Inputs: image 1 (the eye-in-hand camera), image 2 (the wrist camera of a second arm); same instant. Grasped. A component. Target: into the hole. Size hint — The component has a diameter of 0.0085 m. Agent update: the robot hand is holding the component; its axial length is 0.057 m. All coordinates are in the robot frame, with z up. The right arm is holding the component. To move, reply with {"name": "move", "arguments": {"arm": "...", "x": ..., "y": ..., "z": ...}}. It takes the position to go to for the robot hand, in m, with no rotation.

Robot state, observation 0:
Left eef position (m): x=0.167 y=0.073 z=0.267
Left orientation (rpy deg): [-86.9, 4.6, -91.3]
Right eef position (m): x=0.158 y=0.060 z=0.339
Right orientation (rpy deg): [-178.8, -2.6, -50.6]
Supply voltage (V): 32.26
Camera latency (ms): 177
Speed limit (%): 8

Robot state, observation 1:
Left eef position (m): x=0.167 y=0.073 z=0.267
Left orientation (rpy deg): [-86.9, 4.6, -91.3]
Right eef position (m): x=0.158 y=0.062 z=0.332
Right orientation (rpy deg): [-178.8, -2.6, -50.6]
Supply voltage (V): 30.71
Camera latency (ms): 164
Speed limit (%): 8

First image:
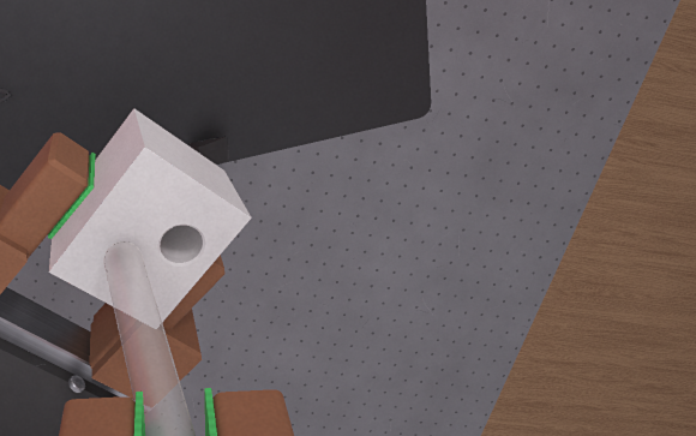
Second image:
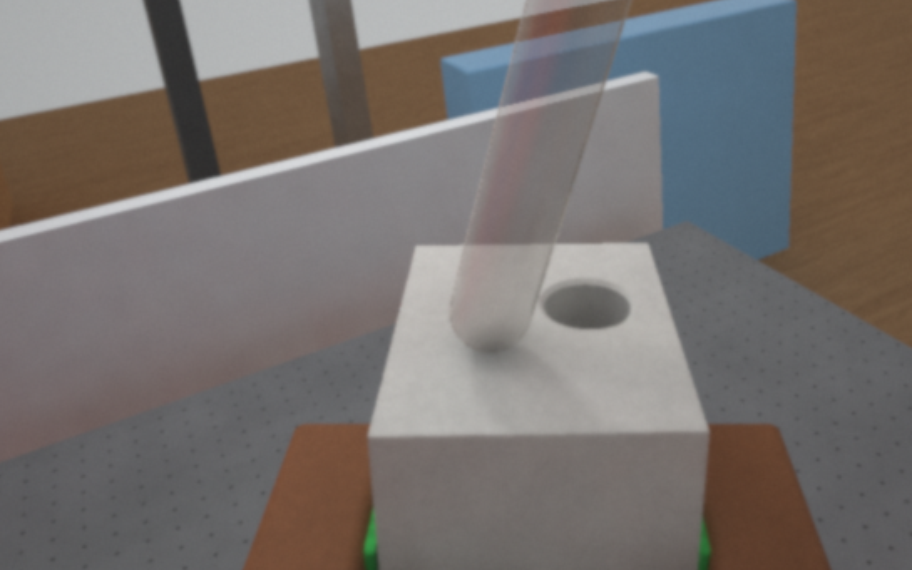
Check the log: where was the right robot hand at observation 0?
x=0.158 y=0.060 z=0.339
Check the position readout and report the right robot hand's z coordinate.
0.332
